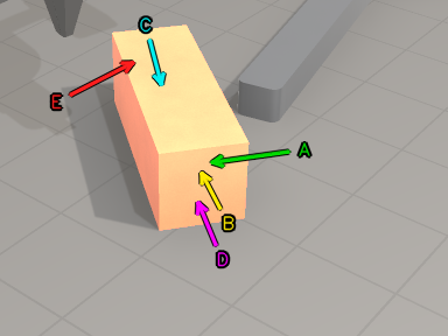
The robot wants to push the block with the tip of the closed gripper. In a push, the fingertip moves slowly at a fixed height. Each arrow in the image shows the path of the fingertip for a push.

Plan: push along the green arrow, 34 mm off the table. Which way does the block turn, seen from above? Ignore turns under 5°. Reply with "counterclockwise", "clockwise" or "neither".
clockwise
